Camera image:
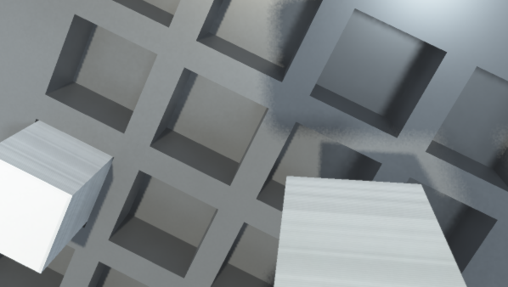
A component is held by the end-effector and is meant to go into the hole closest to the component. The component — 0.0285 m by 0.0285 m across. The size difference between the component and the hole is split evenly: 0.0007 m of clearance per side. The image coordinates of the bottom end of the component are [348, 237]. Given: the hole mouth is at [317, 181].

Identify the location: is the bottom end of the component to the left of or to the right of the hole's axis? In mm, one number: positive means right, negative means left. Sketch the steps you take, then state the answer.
Leading end at [348, 237], hole at [317, 181]
Gap along the axis ≈ 50.8 mm
Pushed straight in, it lands at [340, 156]
Its miss has a component of 23.9 px right
Scale that way ≈ 3.19 px/mm
Offset = 23.9 / 3.19 = 7.5 mm
=> +7.5

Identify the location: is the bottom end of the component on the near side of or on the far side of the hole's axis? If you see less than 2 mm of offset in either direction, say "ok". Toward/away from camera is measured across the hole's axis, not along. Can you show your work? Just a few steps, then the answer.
Leading end at [348, 237], hole at [317, 181]
Gap along the axis ≈ 50.8 mm
Pushed straight in, it lands at [340, 156]
Its miss has a component of 24.5 px to the near side
Scale that way ≈ 2.95 px/mm
Offset = 24.5 / 2.95 = 8.3 mm
=> Near side

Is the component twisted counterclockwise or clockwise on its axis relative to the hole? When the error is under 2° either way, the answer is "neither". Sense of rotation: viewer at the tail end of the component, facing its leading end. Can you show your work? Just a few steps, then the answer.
Across its leading end, its midline runs from [288, 232] to [410, 241]
Matched to the hole, that would run from [294, 210] to [403, 263]
So it's rolled about 24° counterclockwise
=> Counterclockwise

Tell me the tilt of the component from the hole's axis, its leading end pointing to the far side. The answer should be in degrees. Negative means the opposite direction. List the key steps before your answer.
Leading end at [348, 237]
10 mm back along its center line: [351, 262]
If it were straight, that would be at [351, 261]
The difference has a component of 1.4 px to the far side
At about 4.38 px/mm, that's 1.4 / 4.38 = 0.3 mm
Its tail end leans asin(0.3 / 10) = 2° that way, so its leading end points to the near side
=> -2

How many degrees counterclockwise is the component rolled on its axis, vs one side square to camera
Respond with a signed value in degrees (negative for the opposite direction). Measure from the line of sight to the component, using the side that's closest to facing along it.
-9
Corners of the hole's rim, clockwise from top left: [296, 121], [382, 163], [338, 239], [255, 198]
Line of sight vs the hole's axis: 23°
